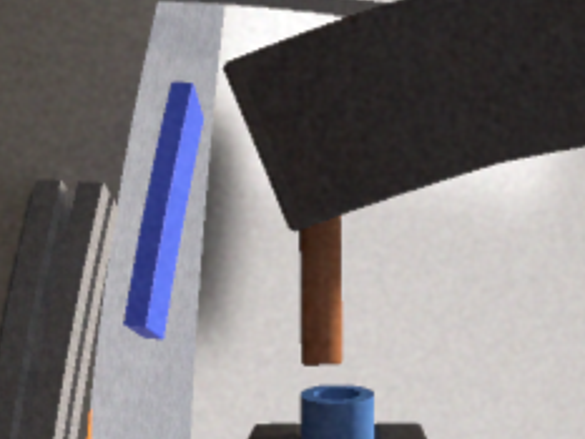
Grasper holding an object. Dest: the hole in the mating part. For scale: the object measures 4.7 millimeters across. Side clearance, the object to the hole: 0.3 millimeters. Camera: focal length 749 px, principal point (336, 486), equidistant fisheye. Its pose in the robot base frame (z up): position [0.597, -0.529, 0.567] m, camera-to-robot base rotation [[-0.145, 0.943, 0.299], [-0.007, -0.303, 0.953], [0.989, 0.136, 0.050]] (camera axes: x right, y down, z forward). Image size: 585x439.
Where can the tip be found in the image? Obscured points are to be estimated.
(321, 365)

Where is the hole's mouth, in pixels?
(337, 393)

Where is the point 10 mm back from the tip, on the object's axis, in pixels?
(320, 276)

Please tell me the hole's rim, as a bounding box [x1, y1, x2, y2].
[313, 387, 360, 399]

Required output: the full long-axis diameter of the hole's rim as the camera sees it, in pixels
47

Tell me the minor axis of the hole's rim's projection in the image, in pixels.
12

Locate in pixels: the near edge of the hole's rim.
(337, 399)

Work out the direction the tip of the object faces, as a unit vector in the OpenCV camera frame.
[0.01, 0.98, 0.18]

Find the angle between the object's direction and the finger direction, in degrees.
72

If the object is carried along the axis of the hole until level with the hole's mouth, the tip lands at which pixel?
(322, 393)

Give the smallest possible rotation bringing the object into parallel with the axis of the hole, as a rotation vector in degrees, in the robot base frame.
[-2, 0, 12]

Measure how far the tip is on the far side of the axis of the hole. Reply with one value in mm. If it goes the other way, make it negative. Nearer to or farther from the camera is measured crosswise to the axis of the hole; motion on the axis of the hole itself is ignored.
0.0

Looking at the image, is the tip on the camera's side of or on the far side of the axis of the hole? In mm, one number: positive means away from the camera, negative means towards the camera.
0.0

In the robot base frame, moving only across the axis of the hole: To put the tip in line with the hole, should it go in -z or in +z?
+z

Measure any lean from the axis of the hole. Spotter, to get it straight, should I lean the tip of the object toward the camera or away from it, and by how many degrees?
Away from the camera, 12°

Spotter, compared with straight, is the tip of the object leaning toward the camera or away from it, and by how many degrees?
Toward the camera, 12°

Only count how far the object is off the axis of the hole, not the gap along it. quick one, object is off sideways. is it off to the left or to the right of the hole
to the left

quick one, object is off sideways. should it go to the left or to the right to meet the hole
to the right

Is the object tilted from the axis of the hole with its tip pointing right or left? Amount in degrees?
0°

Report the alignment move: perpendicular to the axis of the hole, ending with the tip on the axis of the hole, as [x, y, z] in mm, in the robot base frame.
[-0.2, 0.0, 1.7]
